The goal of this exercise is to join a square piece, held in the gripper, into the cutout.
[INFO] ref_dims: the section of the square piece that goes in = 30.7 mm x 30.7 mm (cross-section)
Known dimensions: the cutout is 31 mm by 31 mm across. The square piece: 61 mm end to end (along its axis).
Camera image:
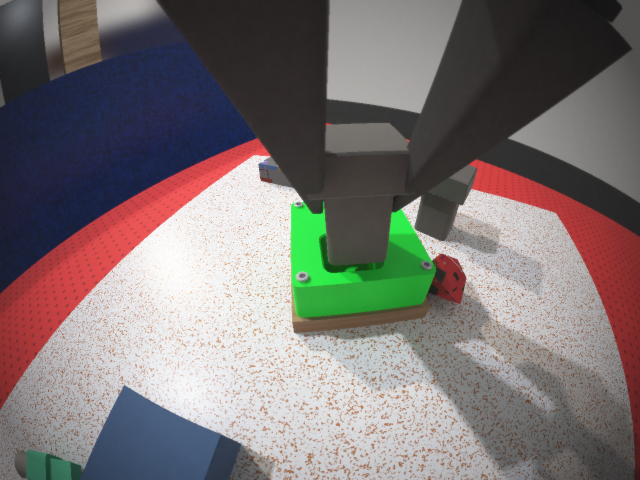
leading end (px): x=355, y=244
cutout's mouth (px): x=350, y=250
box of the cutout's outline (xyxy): [319, 231, 384, 272]
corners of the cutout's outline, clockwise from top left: x=319, y=234, x=370, y=231, x=384, y=267, x=325, y=272
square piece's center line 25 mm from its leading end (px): x=355, y=205
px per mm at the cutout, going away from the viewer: 1.2
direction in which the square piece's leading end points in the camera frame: [0.07, 0.77, 0.63]
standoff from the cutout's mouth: 3.4 mm
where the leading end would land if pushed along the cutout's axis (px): x=354, y=249
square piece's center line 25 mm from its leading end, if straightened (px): x=358, y=205
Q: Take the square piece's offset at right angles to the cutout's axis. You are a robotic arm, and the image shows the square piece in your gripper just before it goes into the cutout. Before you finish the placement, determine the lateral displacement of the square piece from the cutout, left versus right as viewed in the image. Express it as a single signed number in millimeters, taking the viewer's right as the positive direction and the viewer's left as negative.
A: +2.5 mm
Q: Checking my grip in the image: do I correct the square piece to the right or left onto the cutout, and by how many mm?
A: Left, 2.5 mm
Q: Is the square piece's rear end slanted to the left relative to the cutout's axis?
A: yes
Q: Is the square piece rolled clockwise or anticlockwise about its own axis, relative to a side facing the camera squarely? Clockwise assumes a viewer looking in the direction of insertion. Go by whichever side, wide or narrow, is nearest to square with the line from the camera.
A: anticlockwise
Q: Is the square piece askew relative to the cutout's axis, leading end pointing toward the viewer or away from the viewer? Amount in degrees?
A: 0.8° away
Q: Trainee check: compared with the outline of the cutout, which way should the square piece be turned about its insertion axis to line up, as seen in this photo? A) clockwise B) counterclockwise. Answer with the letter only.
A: B
